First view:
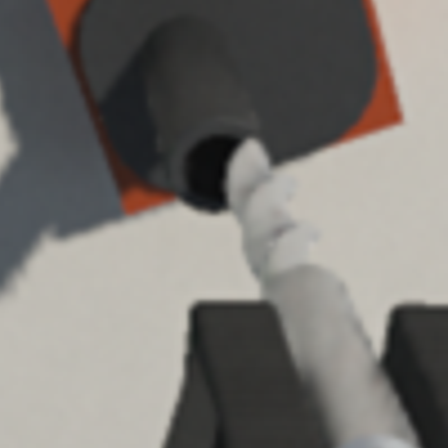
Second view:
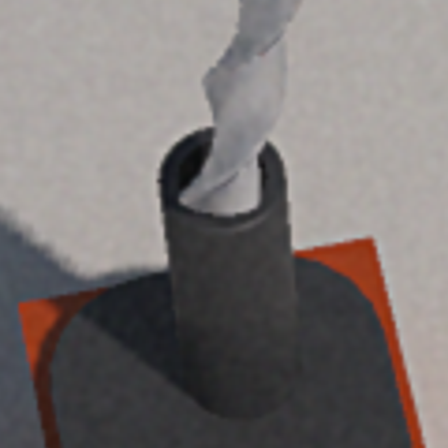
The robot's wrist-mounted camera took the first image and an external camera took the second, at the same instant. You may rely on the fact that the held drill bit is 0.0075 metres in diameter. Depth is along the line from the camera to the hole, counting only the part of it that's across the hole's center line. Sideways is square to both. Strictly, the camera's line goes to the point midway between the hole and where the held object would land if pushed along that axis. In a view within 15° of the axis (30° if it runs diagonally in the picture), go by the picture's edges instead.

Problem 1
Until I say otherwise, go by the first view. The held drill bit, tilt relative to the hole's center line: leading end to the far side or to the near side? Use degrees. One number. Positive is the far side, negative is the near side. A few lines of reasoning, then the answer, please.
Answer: If it were straight, the held drill bit would be seen about 25° from end-on
It's seen about 15° from end-on
Its tail end leans 25 - 15 = 10° to the near side, so its leading end points to the far side
Answer: 10

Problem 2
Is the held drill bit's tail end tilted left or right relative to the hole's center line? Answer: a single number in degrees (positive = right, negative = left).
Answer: 0

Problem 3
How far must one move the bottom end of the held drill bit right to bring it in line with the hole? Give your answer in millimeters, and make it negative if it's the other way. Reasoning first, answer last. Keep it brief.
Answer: Leading end at (254, 171), hole at (218, 167)
Gap along the axis ≈ 2.2 mm
Pushed straight in, it lands at (252, 163)
Its miss has a component of 33.5 px right
Scale that way ≈ 8.86 px/mm
Offset = 33.5 / 8.86 = 3.8 mm
Answer: -3.8

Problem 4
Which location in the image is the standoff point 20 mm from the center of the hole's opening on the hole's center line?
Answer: (242, 245)

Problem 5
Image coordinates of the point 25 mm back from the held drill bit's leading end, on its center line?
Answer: (277, 232)

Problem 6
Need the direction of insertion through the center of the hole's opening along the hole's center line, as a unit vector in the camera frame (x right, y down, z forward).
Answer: [-0.02, -0.51, 0.86]

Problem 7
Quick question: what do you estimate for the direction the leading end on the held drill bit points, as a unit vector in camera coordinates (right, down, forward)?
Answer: [0.05, -0.36, 0.93]

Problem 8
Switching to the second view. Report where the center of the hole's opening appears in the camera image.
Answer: (221, 176)

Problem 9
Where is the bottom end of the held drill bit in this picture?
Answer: (219, 199)

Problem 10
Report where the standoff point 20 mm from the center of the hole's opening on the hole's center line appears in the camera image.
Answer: (208, 56)

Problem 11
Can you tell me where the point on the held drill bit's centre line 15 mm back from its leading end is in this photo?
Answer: (239, 105)

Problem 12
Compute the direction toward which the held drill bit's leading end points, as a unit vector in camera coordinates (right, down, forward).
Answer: [-0.18, 0.51, 0.84]

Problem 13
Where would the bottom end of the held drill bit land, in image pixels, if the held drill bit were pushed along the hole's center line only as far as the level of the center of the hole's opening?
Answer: (221, 212)

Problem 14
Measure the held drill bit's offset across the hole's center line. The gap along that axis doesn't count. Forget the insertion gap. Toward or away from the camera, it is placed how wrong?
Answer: Too much toward the camera

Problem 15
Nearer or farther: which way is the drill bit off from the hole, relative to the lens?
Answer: Nearer
